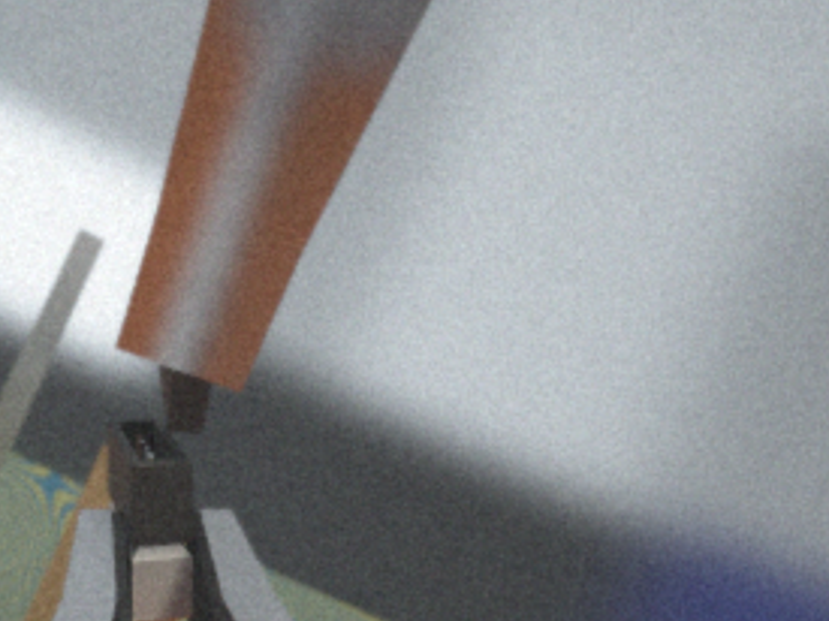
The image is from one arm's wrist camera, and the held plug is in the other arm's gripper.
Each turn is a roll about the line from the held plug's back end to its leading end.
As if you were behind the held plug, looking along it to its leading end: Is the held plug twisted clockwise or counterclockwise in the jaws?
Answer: Counterclockwise

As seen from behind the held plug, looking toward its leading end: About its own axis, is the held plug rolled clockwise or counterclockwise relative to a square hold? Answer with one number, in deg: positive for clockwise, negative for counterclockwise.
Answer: -14

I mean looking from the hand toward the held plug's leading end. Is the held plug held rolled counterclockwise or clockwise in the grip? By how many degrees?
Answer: Counterclockwise, 14°

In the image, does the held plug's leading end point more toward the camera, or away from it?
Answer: Away

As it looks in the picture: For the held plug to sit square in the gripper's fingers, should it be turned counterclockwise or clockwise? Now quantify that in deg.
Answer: Clockwise, 14°
